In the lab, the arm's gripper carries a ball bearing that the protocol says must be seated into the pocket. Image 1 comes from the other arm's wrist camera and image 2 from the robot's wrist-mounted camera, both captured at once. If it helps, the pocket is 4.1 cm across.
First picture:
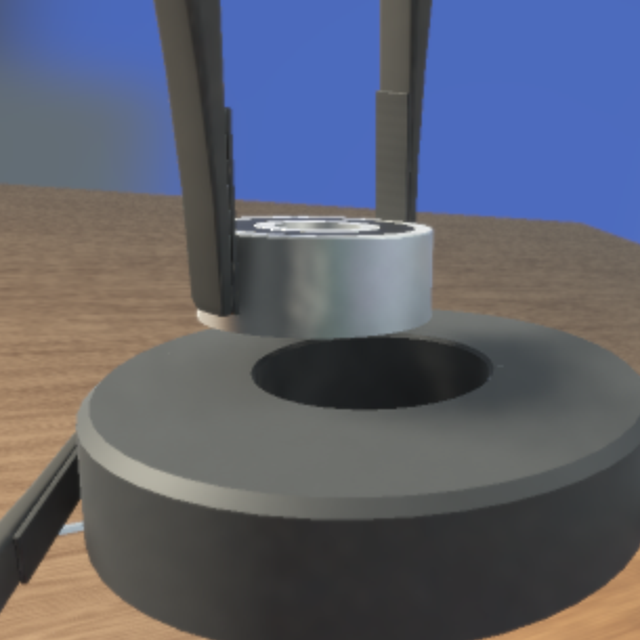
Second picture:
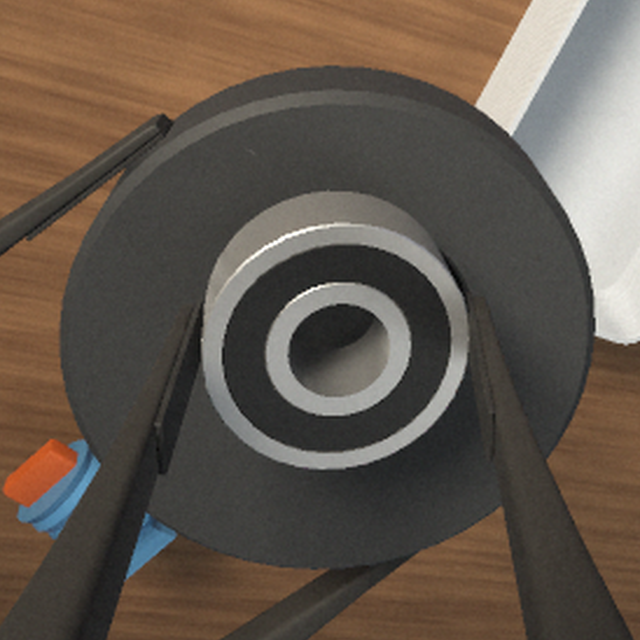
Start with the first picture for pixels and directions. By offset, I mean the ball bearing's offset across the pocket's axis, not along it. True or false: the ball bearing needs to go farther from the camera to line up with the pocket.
False
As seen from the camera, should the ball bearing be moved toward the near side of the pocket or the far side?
near
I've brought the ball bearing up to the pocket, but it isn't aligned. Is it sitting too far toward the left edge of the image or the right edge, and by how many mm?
The left edge, 10 mm
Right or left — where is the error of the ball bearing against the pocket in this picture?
Left
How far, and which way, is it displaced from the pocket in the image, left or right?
10 mm left
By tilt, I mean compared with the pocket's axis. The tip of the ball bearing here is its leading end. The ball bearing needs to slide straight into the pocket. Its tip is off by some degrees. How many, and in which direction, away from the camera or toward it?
4 degrees, toward the camera.
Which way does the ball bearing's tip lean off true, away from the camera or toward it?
Toward
